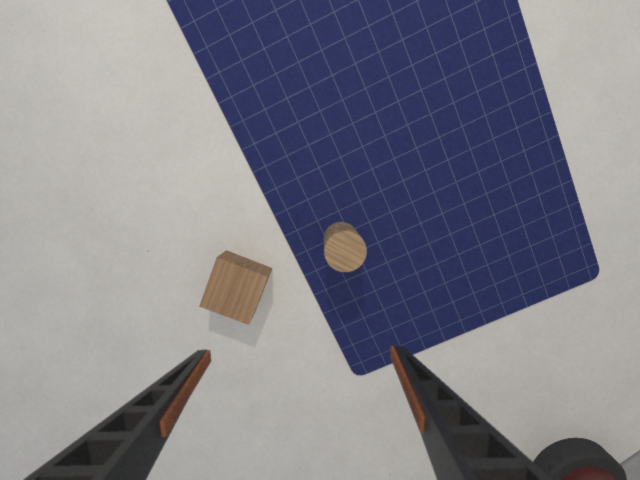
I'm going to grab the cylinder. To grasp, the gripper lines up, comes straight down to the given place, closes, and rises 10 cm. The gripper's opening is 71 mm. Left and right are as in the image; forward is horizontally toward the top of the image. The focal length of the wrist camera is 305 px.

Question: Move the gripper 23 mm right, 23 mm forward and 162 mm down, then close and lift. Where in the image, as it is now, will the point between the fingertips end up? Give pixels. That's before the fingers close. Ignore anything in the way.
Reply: (336, 230)

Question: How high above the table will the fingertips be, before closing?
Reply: 11 mm

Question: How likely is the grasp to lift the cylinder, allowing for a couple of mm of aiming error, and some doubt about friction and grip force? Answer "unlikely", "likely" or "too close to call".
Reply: too close to call

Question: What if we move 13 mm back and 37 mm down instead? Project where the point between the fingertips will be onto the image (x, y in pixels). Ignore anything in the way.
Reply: (305, 337)

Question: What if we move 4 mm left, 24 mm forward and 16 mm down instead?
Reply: (293, 283)
